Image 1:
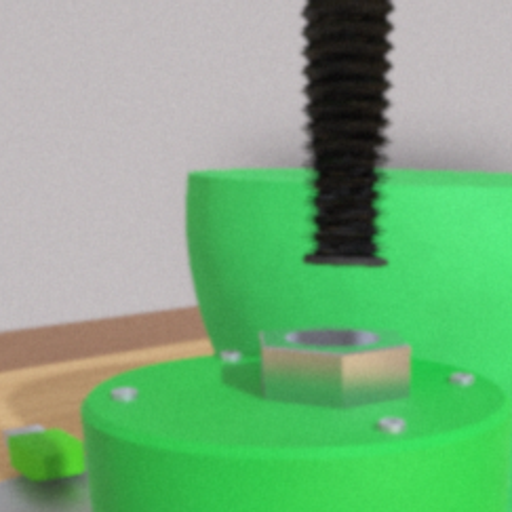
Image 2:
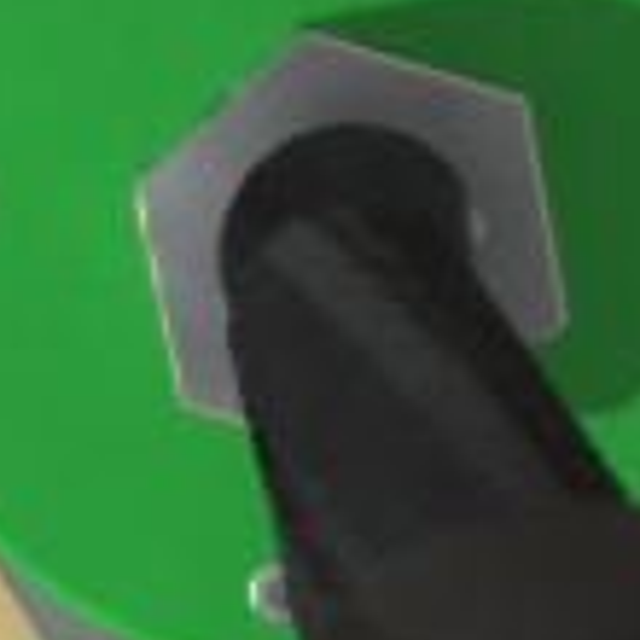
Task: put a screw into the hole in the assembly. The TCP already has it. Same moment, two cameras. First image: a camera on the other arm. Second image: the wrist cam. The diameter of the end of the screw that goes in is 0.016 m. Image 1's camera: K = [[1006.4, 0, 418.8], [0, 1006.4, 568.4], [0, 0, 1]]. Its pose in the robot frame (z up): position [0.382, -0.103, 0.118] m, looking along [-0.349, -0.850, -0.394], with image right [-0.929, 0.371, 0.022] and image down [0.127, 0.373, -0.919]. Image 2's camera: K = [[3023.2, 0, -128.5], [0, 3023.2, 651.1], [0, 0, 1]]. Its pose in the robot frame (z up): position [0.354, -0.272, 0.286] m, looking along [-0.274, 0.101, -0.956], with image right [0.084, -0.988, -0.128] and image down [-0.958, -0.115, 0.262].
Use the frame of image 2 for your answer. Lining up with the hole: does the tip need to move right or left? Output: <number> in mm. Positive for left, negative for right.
0

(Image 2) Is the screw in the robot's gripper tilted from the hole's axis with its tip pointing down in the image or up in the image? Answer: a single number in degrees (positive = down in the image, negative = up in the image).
-2.8

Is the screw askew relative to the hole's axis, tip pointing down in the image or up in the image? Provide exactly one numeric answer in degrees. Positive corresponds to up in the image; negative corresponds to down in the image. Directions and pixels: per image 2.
2.8

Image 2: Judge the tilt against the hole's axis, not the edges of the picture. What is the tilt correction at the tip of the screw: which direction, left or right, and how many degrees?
Right, 4.0°

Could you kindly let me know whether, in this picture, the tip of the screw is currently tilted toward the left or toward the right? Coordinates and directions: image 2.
The tip is tilted toward the left.

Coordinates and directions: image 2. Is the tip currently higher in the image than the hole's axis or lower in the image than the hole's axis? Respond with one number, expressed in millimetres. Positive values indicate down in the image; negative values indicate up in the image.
2

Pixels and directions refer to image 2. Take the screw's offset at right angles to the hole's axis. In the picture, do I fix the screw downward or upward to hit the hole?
Fix it upward in the picture.

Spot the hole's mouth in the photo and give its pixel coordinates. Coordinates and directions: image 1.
[333, 337]

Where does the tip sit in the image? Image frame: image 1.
[345, 265]

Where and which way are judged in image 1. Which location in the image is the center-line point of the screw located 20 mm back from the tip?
[346, 143]

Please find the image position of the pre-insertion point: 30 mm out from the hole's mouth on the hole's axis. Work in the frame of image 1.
[331, 159]

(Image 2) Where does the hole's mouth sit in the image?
[350, 255]

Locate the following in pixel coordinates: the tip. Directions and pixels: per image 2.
[352, 323]

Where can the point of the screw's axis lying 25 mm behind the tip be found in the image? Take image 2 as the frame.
[395, 418]

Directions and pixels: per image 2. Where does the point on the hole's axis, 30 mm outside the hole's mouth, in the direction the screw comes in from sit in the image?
[362, 328]

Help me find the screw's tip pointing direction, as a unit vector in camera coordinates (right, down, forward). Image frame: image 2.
[0.06, -0.31, 0.95]

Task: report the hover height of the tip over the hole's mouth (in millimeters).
13

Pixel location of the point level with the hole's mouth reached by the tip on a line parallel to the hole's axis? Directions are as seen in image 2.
[347, 293]

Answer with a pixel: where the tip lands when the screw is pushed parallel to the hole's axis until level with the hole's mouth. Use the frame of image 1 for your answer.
[345, 336]
